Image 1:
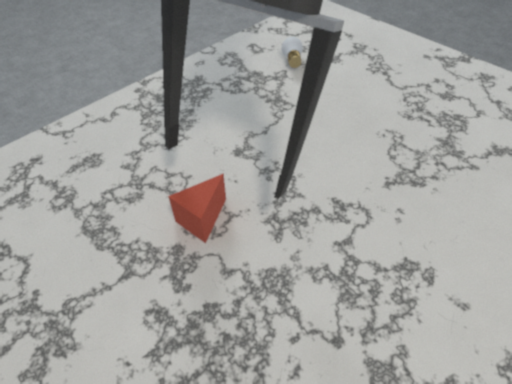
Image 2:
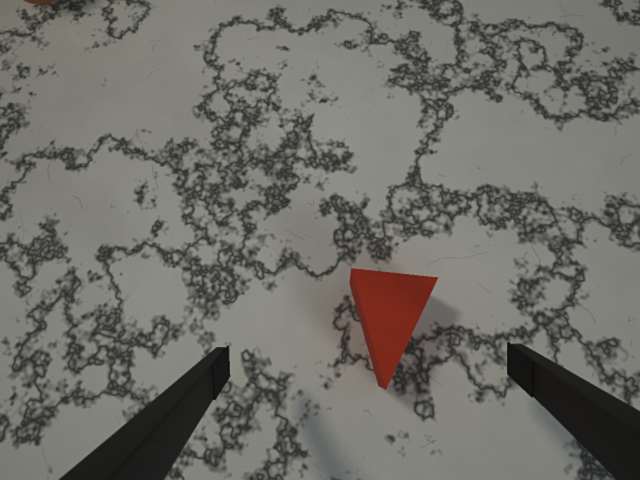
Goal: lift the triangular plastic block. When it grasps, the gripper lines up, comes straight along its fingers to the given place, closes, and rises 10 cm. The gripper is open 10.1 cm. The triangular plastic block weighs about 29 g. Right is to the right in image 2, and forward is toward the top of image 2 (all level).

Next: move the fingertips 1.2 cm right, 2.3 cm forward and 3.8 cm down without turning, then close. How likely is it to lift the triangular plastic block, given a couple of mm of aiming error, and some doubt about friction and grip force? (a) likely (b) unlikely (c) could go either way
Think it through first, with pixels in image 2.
Open fingertips: (278, 311) and (498, 308)
Their height above the table: 1.7 cm
Way in: clear.
The fingers overlap it by 2.2 cm from their tips.
Width at the pads: 3.0 cm
Once gripped, the pads press on it about 20° from head-on.
Weight: about 29 g
Center of mass: (387, 314)
The pads can hold that.
Answer: a

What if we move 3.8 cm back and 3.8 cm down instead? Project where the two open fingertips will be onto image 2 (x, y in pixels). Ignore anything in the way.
(245, 455) and (484, 454)

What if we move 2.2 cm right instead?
(287, 361) and (568, 358)

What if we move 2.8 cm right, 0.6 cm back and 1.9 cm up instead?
(300, 380) and (622, 378)

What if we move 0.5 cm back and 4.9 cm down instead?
(254, 373) and (469, 371)

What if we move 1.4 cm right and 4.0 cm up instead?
(245, 359) and (614, 355)

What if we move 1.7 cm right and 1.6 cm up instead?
(269, 360) and (579, 357)

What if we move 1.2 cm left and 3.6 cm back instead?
(191, 467) and (484, 466)

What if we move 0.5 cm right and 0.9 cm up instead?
(238, 360) and (531, 357)
